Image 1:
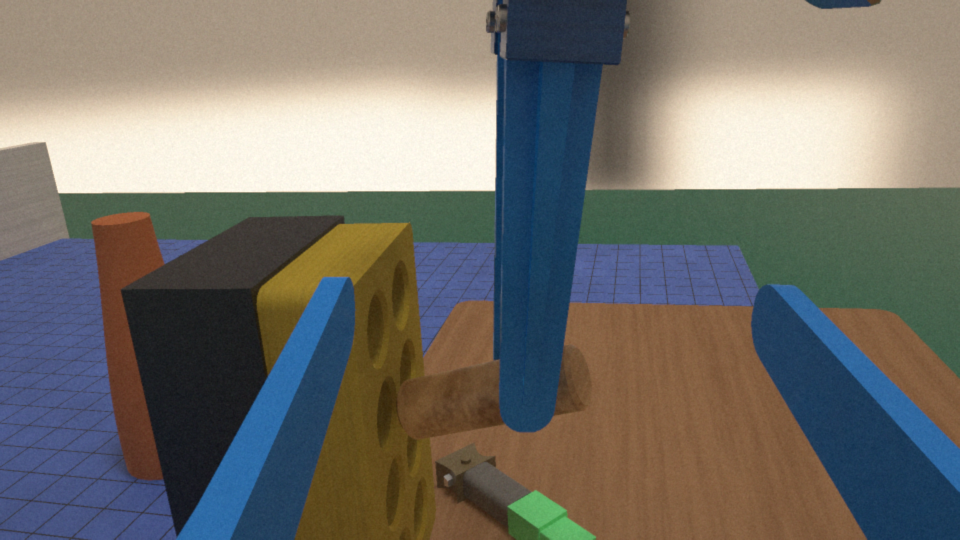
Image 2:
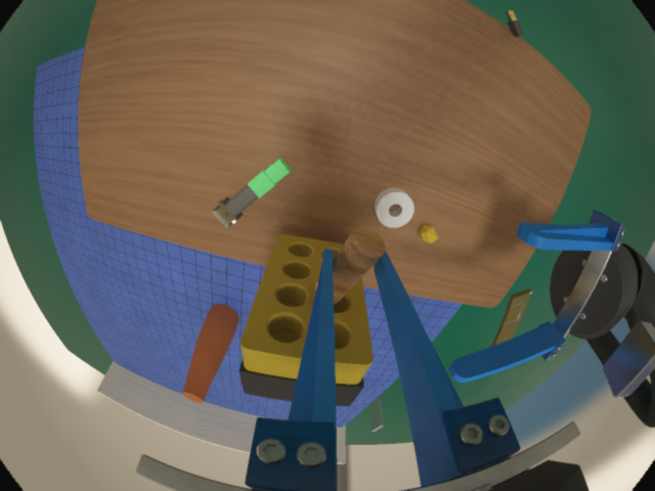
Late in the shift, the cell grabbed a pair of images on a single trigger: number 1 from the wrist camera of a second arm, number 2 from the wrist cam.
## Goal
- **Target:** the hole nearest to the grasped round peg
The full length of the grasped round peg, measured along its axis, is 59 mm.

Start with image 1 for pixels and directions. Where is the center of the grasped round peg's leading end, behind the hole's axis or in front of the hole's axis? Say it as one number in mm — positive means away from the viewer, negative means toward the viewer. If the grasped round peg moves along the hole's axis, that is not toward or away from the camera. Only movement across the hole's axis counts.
5.2

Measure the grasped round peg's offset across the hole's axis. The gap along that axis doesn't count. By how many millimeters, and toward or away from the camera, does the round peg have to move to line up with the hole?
5.2 mm toward the camera.

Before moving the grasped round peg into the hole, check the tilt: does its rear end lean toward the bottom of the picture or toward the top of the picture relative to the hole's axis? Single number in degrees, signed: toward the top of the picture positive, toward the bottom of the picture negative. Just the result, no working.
10

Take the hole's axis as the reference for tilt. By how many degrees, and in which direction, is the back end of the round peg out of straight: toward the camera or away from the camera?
19°, toward the camera

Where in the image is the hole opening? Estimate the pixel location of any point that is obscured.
x=387, y=414

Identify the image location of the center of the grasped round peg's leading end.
x=410, y=409

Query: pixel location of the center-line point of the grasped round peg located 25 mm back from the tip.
x=479, y=396

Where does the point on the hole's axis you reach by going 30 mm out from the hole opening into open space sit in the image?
x=482, y=416

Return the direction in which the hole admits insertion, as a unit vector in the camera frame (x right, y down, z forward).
[-0.99, 0.01, 0.14]

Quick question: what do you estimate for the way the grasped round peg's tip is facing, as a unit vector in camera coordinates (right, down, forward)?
[-0.88, 0.25, 0.41]

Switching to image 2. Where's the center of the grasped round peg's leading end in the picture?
x=328, y=291

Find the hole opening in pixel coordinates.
x=334, y=300

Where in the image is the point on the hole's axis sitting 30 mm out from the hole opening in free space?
x=343, y=266

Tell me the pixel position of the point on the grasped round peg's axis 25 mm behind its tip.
x=343, y=273

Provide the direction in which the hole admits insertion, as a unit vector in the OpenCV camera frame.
[-0.18, 0.84, 0.51]

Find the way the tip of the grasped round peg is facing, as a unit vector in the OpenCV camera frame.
[-0.35, 0.58, 0.73]

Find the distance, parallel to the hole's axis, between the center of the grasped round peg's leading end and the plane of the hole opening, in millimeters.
6.2 mm

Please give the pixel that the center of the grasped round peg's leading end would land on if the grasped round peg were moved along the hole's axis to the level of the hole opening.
x=326, y=298

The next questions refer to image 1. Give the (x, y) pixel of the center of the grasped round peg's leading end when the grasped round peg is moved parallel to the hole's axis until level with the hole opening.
x=392, y=409

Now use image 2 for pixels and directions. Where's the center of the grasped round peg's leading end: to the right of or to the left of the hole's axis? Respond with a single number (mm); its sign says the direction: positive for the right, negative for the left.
-5.4

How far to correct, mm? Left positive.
-5.4 mm
